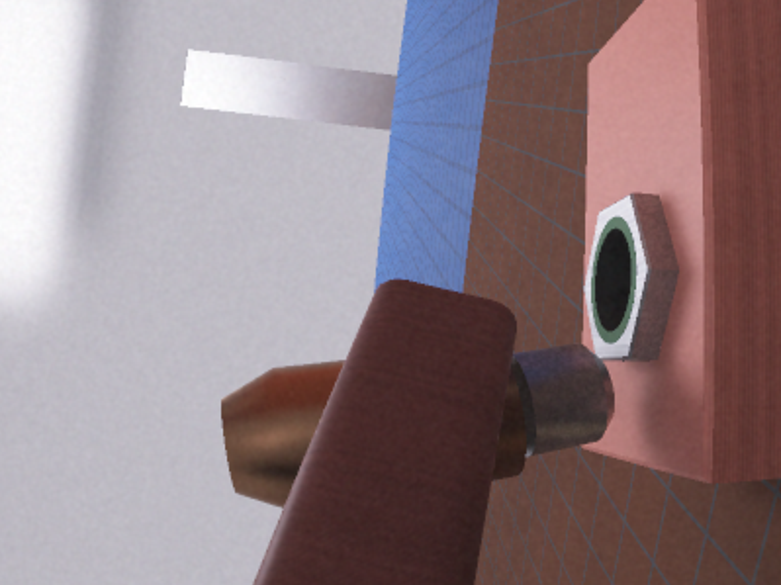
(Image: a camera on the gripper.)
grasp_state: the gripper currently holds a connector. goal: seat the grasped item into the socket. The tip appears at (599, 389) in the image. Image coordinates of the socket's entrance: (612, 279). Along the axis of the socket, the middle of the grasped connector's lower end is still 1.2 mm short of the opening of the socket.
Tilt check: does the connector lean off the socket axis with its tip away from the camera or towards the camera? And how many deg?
4° away
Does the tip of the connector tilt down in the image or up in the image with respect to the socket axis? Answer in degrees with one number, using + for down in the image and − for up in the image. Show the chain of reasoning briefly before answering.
Tip at (599, 389)
30 mm back along its center line: (381, 427)
If it were straight, that would be at (377, 379)
The difference has a component of 45.9 px down in the image
At about 7.67 px/mm, that's 45.9 / 7.67 = 6.0 mm
Its tail end leans asin(6.0 / 30) = 12° that way, so its tip points up in the image
Final answer: -12
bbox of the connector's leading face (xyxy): [584, 355, 614, 423]
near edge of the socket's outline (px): (631, 276)
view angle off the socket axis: 70°
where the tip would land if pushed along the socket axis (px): (607, 389)
